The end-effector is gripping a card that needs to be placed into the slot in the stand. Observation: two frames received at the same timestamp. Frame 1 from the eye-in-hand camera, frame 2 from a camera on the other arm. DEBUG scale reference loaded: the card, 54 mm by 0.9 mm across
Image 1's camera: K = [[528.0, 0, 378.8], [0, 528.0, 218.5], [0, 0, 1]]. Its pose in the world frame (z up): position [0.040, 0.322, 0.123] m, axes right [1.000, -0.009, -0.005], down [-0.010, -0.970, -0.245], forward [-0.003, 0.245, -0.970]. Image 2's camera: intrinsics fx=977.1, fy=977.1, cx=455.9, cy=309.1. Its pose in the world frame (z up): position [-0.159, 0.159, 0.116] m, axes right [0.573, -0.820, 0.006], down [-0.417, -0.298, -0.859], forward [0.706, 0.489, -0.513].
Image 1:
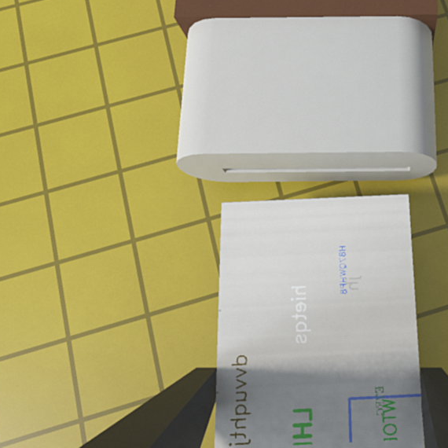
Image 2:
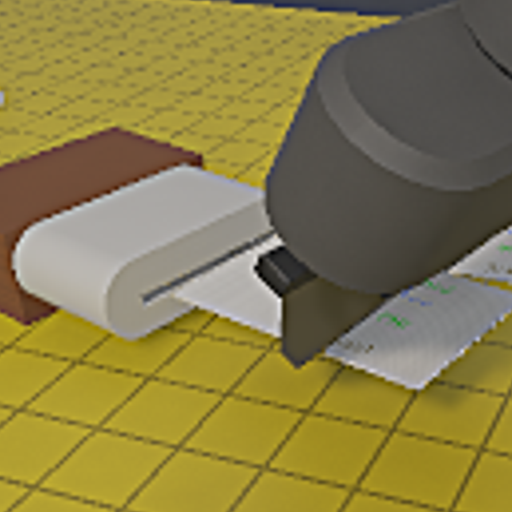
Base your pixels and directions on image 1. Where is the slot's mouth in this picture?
(316, 169)

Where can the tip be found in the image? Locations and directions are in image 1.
(315, 198)

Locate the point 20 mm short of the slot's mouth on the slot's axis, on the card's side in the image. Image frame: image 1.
(315, 233)

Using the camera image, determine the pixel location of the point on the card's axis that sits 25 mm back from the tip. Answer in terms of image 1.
(316, 284)

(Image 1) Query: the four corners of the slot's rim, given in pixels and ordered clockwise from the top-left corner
(224, 169), (407, 167), (407, 170), (227, 172)

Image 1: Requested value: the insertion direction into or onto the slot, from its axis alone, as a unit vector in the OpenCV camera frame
[-0.01, -0.97, 0.24]

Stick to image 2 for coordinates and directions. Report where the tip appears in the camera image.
(238, 258)

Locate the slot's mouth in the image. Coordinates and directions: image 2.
(214, 264)

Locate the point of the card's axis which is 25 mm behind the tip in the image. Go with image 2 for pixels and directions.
(300, 280)

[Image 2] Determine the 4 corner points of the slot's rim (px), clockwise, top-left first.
(143, 297), (276, 229), (277, 236), (145, 304)

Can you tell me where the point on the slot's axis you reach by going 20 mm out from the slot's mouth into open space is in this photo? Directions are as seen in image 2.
(260, 282)

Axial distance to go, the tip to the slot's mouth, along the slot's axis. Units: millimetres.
11 mm

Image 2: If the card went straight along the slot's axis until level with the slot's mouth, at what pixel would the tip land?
(213, 249)

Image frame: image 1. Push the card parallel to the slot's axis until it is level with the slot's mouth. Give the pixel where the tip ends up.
(316, 163)

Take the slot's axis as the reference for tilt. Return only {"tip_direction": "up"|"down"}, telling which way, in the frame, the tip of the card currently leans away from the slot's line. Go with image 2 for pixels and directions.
{"tip_direction": "down"}

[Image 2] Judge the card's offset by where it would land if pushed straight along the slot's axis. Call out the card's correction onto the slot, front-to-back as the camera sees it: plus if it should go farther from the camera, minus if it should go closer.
+3 mm

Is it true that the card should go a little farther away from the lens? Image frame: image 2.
Yes

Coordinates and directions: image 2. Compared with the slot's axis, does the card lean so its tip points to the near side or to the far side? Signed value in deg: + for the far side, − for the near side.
-1

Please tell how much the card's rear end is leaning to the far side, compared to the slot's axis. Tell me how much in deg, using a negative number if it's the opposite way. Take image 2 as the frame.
1
